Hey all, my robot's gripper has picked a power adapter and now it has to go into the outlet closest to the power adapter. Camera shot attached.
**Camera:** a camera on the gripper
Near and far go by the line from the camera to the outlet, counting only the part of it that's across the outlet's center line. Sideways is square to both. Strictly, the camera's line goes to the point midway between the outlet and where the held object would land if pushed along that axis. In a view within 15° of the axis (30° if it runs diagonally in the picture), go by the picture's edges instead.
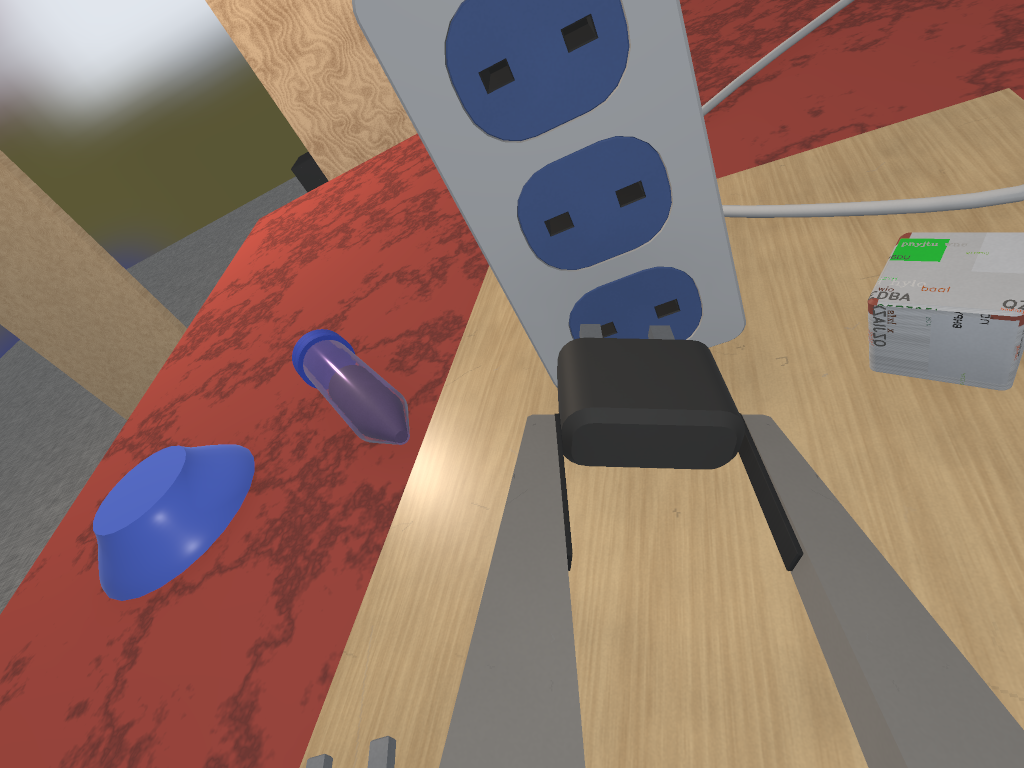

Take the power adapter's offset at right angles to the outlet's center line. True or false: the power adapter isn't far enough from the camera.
True
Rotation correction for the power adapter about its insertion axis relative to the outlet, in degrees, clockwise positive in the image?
-25
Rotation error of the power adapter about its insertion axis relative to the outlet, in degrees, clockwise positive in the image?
+25
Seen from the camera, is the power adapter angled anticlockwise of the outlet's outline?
No
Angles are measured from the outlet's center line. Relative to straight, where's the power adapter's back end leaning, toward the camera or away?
It's leaning toward the camera.
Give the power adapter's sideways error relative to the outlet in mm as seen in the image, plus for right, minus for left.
-4.3 mm
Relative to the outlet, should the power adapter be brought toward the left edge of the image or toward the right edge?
It should be brought toward the right edge.
